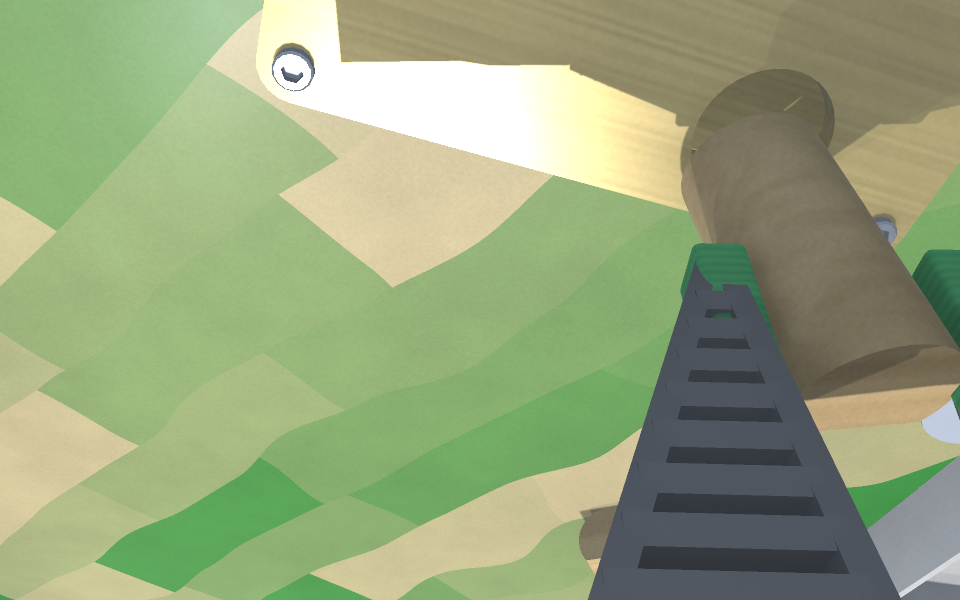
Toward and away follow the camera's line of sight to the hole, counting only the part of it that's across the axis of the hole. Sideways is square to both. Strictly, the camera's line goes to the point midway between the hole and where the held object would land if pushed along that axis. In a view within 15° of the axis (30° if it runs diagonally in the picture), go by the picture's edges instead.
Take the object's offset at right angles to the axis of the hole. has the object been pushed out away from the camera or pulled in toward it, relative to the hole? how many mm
pushed out away from the camera, 1 mm

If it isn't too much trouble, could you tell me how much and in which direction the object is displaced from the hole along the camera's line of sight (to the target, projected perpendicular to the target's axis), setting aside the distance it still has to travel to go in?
1 mm away from the camera

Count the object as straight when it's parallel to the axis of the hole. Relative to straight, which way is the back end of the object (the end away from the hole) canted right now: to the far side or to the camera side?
Far side

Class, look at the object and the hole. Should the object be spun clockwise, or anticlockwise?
clockwise

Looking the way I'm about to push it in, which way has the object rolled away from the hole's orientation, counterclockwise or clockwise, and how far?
Counterclockwise, 16°.

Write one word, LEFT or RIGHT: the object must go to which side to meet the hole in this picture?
RIGHT

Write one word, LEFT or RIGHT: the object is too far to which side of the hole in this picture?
LEFT

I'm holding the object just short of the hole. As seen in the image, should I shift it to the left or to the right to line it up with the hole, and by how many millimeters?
To the right, 4 mm
